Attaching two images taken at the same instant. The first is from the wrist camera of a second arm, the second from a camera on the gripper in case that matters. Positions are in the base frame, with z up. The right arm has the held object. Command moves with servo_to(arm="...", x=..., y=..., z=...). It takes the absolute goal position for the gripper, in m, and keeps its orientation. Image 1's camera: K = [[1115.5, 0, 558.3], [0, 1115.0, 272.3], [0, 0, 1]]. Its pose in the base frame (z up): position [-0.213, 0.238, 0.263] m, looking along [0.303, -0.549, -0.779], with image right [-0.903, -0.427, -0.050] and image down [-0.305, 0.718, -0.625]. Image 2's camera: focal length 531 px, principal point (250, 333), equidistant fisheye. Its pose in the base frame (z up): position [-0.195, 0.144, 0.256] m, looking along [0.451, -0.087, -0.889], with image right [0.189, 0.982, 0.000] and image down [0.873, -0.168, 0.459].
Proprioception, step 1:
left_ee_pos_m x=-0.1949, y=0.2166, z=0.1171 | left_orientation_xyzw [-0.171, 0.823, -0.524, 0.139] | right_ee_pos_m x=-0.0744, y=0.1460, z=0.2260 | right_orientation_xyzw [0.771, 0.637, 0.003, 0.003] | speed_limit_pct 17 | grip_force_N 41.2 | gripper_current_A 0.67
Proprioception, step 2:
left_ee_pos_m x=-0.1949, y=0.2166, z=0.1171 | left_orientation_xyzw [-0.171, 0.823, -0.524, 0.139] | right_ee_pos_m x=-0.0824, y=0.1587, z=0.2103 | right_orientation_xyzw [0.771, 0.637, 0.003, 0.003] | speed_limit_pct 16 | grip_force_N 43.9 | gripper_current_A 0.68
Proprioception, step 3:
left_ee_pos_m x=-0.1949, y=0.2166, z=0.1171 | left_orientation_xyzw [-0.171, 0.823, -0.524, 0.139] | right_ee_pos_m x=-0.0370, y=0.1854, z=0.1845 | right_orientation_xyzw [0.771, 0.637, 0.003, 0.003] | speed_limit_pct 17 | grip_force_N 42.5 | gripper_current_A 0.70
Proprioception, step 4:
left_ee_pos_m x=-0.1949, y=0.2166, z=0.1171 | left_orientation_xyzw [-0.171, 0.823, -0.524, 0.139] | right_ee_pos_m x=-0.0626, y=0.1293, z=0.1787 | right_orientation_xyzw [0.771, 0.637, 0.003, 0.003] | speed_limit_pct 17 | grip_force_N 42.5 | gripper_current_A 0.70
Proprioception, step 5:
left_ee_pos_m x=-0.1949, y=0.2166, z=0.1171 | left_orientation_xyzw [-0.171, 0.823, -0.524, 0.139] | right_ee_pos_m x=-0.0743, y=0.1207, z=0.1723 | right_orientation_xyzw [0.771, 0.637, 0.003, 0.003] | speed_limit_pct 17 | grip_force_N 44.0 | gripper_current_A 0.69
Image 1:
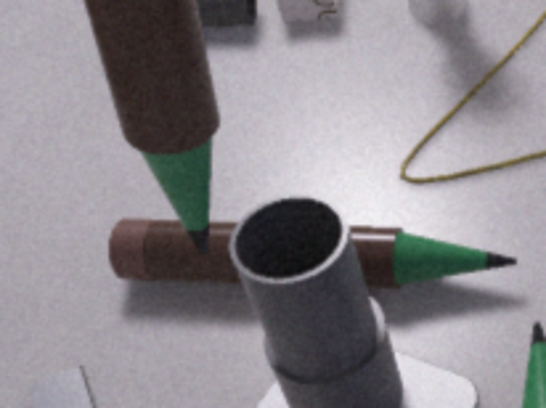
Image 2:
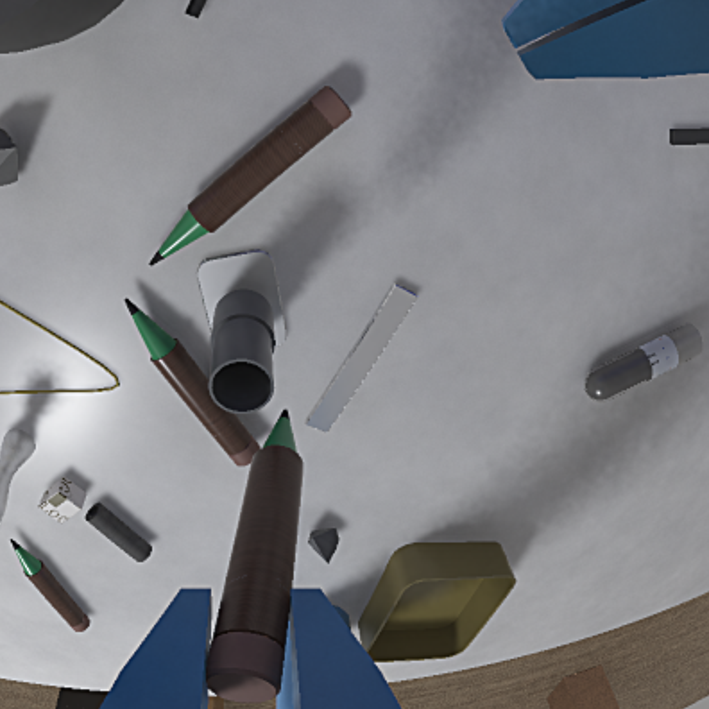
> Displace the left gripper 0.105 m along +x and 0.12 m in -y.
servo_to(arm="left", x=-0.0899, y=0.0966, z=0.1171)
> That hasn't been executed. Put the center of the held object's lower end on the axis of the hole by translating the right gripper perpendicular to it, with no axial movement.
servo_to(arm="right", x=-0.0830, y=0.1041, z=0.1723)
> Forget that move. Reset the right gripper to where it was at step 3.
servo_to(arm="right", x=-0.0370, y=0.1854, z=0.1845)
